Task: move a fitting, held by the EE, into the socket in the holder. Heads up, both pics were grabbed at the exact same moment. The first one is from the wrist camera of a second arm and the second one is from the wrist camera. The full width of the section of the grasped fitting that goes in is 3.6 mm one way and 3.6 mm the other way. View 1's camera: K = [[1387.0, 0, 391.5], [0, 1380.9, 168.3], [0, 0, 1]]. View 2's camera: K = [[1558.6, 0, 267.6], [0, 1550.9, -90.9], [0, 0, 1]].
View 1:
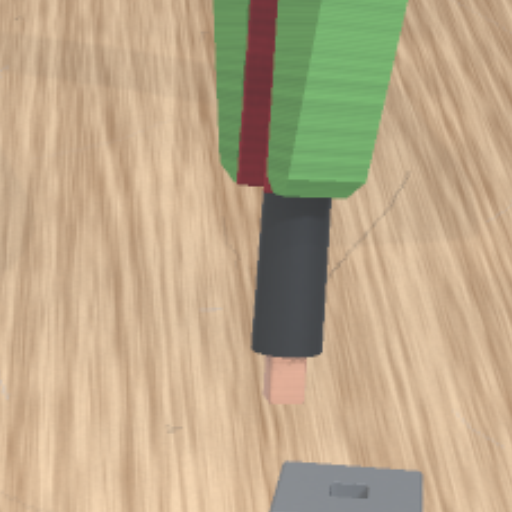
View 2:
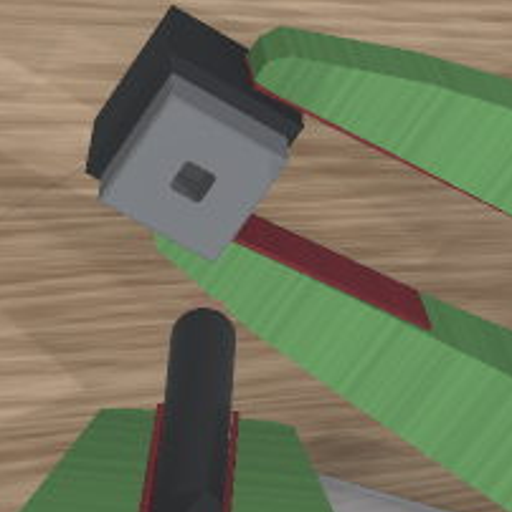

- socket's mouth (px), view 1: (349, 490)
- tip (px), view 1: (283, 399)
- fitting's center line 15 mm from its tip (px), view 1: (293, 255)
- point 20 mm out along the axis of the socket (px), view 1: (362, 310)
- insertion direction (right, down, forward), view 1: [-0.07, 0.99, 0.14]
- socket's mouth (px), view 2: (192, 182)
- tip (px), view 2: (205, 311)
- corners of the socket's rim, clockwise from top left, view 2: (187, 160), (217, 177), (198, 204), (167, 187)
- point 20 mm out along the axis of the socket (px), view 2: (189, 277)
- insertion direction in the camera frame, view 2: [-0.03, -0.32, 0.95]
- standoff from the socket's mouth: 1.16 cm
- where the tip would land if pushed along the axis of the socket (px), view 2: (206, 255)
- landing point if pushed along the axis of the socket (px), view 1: (276, 507)
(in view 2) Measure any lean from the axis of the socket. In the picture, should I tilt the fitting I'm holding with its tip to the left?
Yes
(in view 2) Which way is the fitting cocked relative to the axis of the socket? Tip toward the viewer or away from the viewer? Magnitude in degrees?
away, 1°
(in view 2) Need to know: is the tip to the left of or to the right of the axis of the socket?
right
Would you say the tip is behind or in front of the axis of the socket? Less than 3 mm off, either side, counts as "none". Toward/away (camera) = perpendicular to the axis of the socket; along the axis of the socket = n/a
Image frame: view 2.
behind
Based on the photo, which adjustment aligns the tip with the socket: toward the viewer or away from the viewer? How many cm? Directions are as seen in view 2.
toward, 0.95 cm
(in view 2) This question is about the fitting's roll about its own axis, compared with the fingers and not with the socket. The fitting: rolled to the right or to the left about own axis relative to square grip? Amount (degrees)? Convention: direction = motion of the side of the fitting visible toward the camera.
right, 10°
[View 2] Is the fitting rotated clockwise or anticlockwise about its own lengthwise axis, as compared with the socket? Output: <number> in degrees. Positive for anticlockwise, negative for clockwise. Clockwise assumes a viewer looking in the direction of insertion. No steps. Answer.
18
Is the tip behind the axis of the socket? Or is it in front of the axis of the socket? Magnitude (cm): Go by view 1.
in front, 0.60 cm
